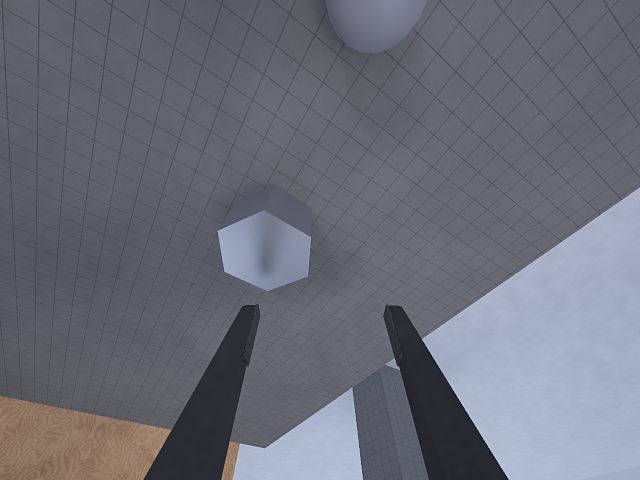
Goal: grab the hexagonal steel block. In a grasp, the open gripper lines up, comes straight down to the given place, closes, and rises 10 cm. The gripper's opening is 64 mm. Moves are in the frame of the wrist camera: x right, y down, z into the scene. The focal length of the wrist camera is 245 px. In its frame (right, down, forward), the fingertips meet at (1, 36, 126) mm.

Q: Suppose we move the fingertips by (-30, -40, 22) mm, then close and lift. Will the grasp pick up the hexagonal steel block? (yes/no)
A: yes

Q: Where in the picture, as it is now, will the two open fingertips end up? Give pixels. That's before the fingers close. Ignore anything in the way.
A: (218, 232) and (325, 233)

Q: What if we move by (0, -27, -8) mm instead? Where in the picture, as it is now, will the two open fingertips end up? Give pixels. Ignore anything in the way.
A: (255, 256) and (388, 258)

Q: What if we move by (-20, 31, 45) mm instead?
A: (246, 336) and (338, 336)

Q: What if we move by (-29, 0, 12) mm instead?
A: (212, 303) and (326, 303)
